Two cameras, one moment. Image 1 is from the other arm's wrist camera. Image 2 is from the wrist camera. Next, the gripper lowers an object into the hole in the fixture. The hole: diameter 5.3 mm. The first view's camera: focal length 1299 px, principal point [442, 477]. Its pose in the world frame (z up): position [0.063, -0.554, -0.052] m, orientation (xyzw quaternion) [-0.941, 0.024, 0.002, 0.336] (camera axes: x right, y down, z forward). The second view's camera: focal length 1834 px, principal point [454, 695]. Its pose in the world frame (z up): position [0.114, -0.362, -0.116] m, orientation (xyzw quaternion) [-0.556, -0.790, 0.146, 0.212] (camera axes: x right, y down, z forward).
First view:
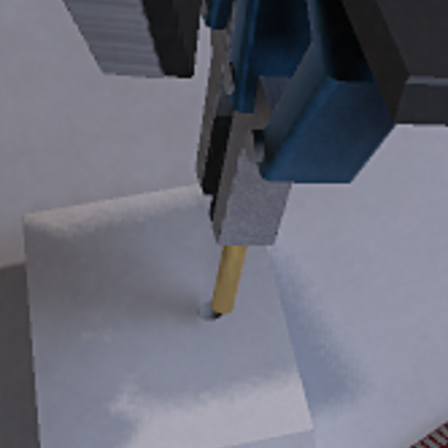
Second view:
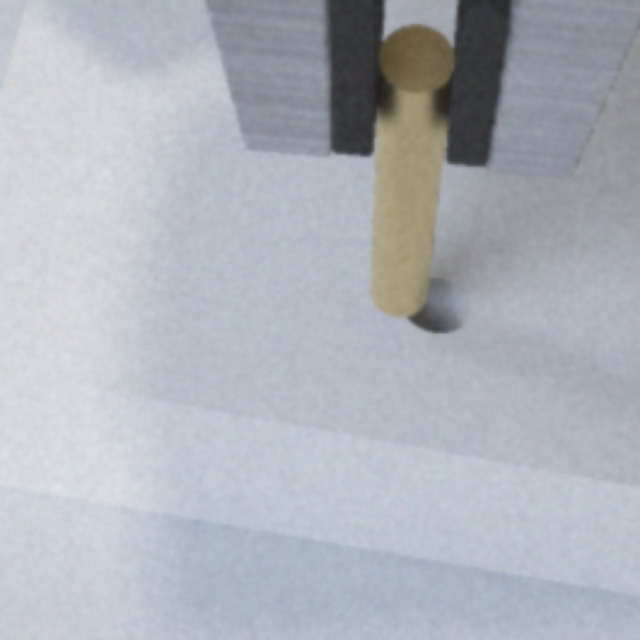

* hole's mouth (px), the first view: [211, 310]
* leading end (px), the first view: [222, 305]
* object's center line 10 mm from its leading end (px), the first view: [230, 266]
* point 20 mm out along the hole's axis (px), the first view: [193, 227]
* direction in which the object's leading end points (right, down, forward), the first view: [-0.28, 0.60, 0.75]
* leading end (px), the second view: [399, 289]
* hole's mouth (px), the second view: [436, 305]
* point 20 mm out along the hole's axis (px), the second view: [487, 102]
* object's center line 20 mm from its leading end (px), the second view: [409, 150]
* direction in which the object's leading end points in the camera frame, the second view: [-0.06, 0.21, 0.98]
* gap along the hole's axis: 3 mm
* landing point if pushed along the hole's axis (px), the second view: [392, 320]
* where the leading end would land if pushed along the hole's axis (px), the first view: [225, 319]
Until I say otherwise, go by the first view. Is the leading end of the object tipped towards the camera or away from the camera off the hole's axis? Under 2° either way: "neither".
away
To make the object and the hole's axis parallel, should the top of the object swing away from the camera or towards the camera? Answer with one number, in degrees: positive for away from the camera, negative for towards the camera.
+5
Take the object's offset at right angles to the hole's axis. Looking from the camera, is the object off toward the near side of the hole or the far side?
Near side
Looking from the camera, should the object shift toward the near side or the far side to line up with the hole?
Far side
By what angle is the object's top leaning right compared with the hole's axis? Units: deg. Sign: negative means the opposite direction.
+17
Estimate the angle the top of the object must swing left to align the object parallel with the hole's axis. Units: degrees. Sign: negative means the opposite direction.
+17
